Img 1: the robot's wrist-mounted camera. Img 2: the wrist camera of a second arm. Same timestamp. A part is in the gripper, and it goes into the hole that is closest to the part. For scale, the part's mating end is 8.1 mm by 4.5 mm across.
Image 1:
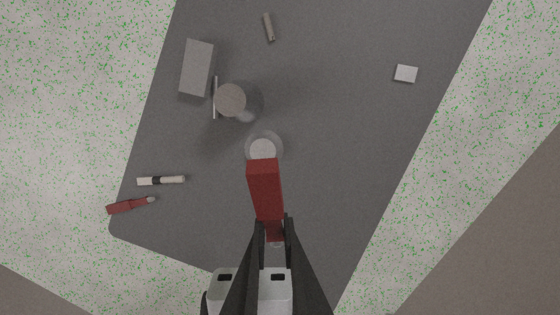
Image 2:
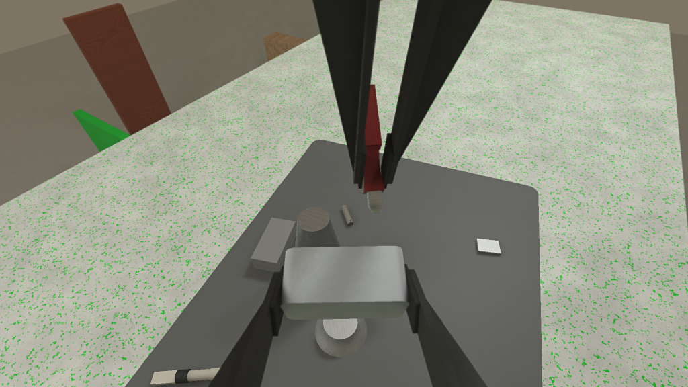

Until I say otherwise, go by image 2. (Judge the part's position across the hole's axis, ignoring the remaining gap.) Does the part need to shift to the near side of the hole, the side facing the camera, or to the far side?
far
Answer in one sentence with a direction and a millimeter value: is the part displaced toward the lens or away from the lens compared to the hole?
It is displaced 1.7 mm toward the lens.
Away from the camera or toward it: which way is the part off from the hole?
toward
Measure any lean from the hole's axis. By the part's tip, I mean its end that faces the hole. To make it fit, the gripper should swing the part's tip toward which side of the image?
Left
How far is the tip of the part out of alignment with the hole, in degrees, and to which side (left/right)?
2 degrees, right
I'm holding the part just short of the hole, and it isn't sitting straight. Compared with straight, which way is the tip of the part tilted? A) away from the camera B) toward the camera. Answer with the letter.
A
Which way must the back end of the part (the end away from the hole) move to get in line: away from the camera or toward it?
Away from the camera
